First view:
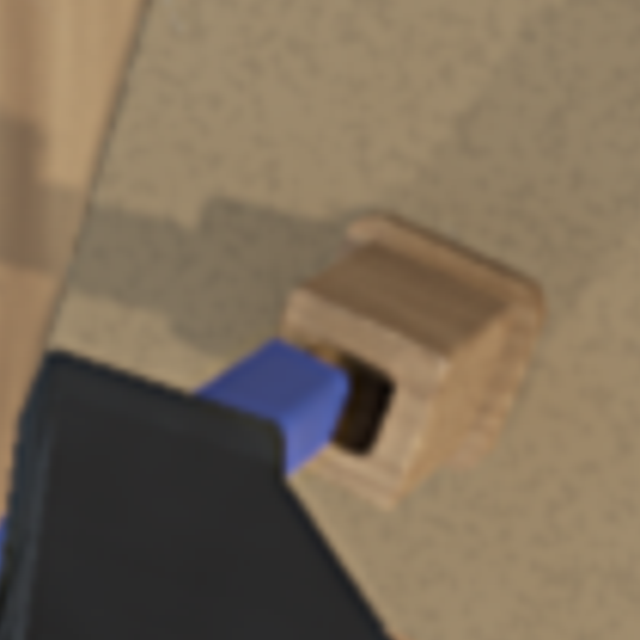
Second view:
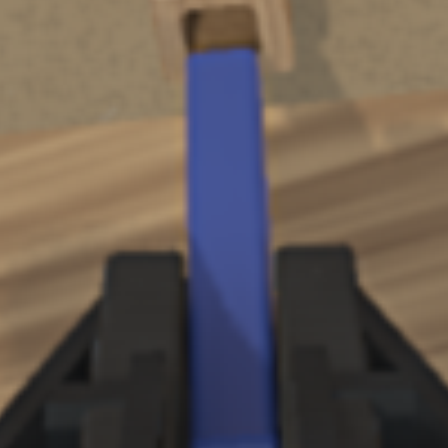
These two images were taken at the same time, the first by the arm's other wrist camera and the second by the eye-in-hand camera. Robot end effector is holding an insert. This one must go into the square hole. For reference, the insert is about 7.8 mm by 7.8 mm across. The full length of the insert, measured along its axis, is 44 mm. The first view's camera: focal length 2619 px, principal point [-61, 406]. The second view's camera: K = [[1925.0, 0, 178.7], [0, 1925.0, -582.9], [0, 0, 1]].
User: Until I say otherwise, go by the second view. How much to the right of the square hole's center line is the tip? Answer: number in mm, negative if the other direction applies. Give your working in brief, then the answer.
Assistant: Tip at [223, 73], square hole at [221, 33]
Gap along the axis ≈ 3.0 mm
Pushed straight in, it lands at [223, 51]
Its miss has a component of 1.3 px to the right
Scale that way ≈ 9.25 px/mm
Offset = 1.3 / 9.25 = 0.1 mm
=> 0.1
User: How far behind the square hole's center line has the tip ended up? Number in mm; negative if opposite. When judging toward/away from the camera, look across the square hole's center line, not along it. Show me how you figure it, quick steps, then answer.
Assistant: The second view: tip at [223, 73], square hole at [221, 33]
The first view: tip at [297, 394], square hole at [340, 399]
Let g be the gap along the axis, d the offset away from the second view's camera, and s the offset to the right in the second view
s ≈ 0.1 mm
In the second view it looks 4.0 mm out along the axis: 0.73 g + 0.68 d = 4.0
In the first view it looks -2.4 mm across the axis (down is positive): -0.92 d + 0.39 s = -2.4
Solving: g = 3.0 mm, d = 2.7 mm
=> 2.7
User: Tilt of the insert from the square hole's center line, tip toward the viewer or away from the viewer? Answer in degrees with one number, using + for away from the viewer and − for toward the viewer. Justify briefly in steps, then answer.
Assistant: If it were straight, the insert would be seen about 48° from end-on
It's seen about 49° from end-on
Its rear end leans 49 - 48 = 1° away from the viewer, so its tip points toward the viewer
=> -1
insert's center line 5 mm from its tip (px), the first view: [271, 412]
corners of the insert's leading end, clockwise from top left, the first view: [274, 339], [347, 377], [320, 449], [248, 411]
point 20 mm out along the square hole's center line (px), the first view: [236, 477]
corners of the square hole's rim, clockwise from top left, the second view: [179, 11], [253, 3], [262, 55], [190, 63]
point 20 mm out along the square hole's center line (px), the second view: [225, 189]
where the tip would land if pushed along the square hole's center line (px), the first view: [312, 383]
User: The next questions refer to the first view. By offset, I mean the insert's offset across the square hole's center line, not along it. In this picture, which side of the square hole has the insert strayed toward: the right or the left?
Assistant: It has strayed toward the left.
